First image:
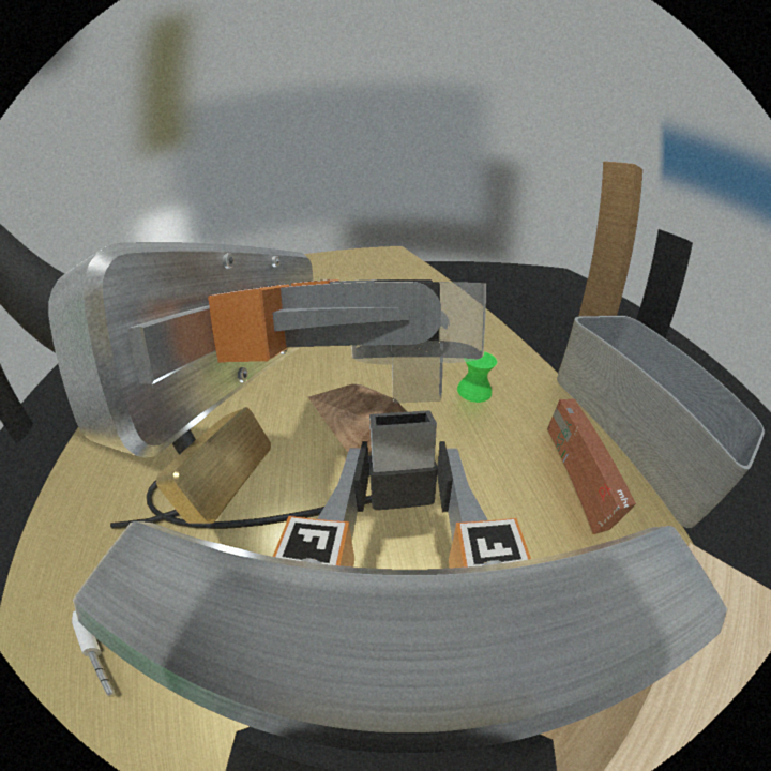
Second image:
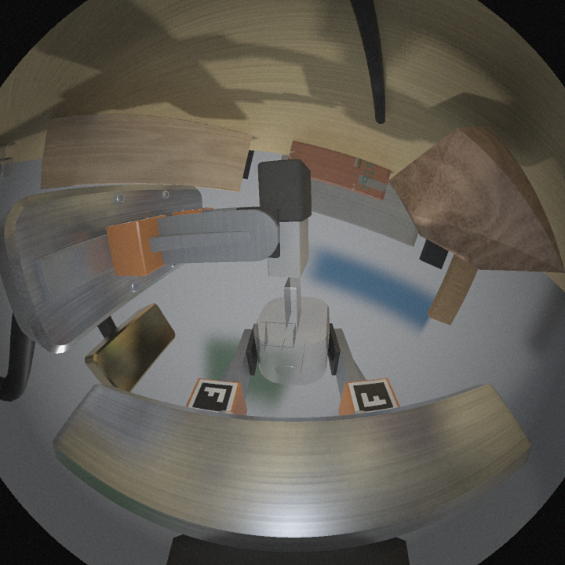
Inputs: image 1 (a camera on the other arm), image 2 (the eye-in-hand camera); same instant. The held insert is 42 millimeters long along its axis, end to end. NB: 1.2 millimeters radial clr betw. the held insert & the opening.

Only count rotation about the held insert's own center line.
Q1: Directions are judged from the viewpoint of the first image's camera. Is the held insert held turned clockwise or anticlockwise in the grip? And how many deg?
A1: anticlockwise, 8°
